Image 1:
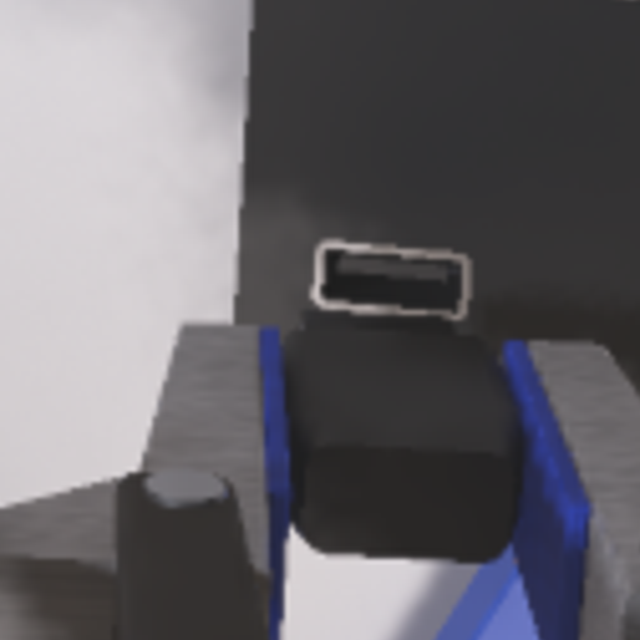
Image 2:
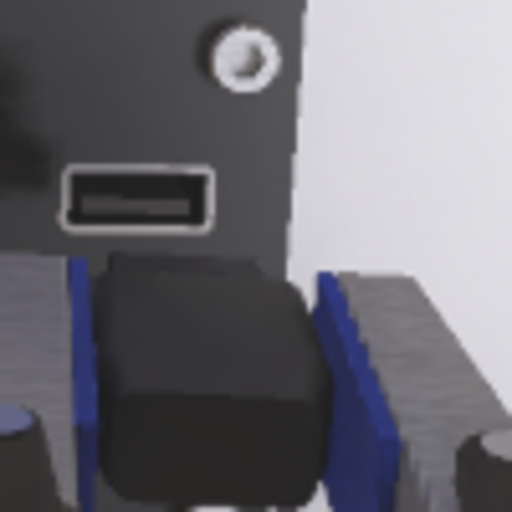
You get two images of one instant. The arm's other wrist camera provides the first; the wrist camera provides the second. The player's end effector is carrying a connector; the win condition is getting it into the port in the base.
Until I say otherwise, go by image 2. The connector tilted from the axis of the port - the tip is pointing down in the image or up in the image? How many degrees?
0°
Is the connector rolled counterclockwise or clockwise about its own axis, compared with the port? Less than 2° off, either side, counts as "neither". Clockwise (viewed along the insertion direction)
neither
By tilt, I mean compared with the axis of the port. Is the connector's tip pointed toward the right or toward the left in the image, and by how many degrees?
Toward the right, 8°
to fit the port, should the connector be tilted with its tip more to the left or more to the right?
left
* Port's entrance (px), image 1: [391, 280]
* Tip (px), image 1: [375, 338]
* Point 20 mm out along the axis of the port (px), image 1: [373, 352]
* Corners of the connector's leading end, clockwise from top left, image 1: [301, 307], [451, 315], [448, 369], [298, 361]
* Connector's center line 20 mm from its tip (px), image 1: [392, 425]
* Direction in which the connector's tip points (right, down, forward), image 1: [0.01, -0.16, 0.99]
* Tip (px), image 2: [182, 281]
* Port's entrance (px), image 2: [138, 198]
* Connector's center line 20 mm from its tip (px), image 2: [200, 370]
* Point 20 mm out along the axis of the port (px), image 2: [184, 268]
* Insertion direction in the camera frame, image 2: [-0.13, -0.15, 0.98]
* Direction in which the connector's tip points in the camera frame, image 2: [0.01, -0.16, 0.99]
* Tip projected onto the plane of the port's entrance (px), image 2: [137, 211]
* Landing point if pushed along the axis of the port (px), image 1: [392, 268]
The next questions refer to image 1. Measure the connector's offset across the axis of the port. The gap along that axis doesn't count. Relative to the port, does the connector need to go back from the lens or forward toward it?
Back from the lens, 1.1 mm.
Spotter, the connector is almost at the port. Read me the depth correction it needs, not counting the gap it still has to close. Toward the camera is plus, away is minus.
-1.1 mm
